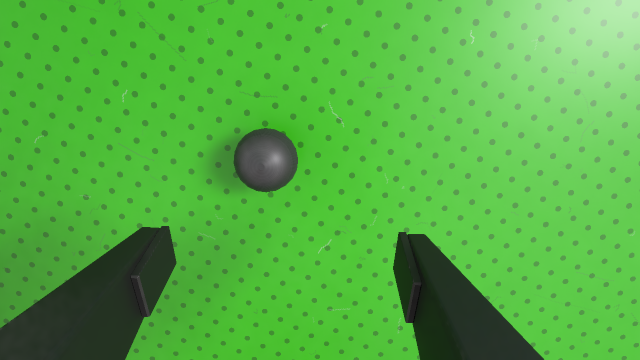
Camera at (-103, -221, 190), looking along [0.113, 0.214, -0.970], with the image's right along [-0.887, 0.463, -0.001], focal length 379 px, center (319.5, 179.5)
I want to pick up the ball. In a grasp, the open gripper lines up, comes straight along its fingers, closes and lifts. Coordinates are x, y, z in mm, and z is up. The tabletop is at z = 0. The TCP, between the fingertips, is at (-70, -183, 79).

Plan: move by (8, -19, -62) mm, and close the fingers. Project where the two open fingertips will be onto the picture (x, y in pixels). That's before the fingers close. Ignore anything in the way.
(186, 163) and (336, 167)

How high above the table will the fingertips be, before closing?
17 mm

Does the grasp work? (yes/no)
yes

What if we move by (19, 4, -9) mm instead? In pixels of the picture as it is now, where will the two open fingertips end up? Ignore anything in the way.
(144, 267) and (346, 272)

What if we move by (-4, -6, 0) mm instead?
(173, 222) and (398, 227)

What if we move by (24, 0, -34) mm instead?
(155, 235) and (325, 240)

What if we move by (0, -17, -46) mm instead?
(192, 167) and (358, 172)
